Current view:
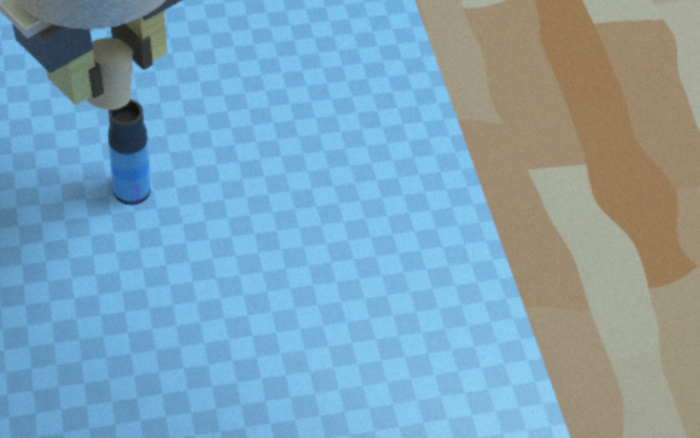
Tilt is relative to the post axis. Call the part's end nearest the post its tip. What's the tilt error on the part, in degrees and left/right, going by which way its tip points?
6° left

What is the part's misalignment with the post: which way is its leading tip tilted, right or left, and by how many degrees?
Left, 6 degrees

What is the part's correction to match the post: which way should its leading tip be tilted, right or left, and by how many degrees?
Right, 6 degrees

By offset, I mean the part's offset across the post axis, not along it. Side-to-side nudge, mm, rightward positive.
8.4 mm

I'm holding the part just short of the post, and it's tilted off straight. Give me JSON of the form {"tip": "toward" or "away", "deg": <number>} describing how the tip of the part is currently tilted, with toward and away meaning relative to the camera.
{"tip": "toward", "deg": 11}

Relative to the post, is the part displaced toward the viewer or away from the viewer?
Toward the viewer

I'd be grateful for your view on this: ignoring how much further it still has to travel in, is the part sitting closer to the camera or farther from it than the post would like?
closer
